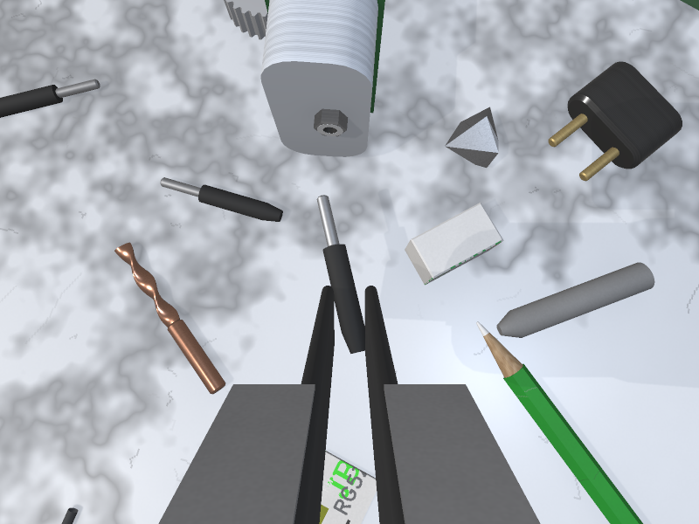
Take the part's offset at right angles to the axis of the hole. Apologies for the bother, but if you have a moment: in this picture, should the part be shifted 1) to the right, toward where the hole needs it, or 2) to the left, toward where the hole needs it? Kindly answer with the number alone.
1
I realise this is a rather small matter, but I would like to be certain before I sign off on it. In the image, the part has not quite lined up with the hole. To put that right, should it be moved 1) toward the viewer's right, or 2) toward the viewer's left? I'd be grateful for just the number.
1
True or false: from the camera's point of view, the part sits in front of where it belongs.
False
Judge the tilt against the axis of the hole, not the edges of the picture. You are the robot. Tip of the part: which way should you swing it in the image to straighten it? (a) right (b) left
a
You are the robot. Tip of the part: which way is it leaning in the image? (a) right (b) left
b
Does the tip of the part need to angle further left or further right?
Further right
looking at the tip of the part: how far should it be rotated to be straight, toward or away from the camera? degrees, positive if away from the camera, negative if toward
-3°
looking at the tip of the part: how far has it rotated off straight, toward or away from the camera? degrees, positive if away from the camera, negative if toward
+3°
